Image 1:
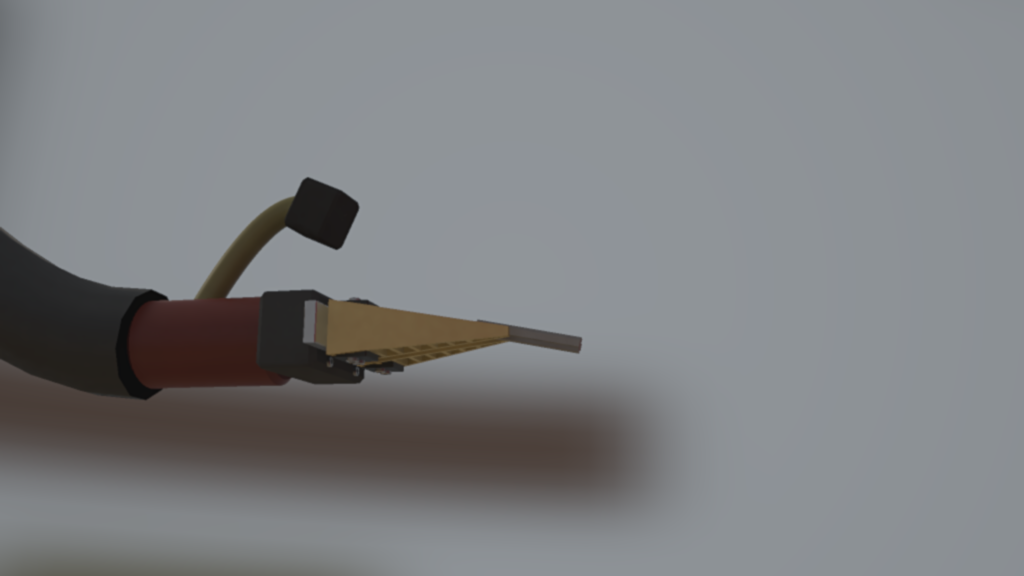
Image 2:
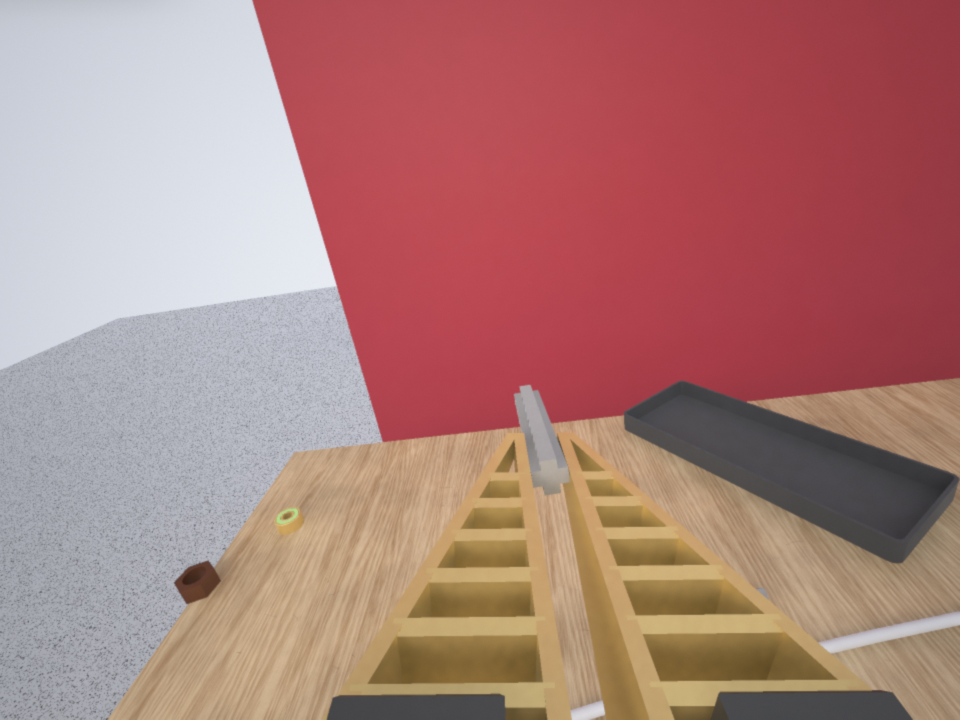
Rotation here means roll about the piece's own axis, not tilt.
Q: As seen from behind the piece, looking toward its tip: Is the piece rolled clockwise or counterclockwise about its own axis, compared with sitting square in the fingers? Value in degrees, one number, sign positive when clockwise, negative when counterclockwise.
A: -8

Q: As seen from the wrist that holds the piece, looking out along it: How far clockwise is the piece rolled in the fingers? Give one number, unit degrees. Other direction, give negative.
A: -8

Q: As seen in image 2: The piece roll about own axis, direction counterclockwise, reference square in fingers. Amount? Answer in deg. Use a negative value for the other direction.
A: 8

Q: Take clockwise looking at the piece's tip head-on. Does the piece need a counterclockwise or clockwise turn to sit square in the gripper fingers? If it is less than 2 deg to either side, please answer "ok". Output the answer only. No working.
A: Counterclockwise
